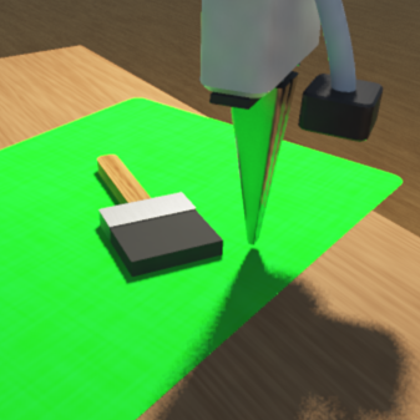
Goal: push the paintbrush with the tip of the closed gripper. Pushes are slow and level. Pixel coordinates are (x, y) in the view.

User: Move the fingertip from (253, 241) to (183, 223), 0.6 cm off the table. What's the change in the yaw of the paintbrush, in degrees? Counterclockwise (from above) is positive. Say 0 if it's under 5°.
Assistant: -9
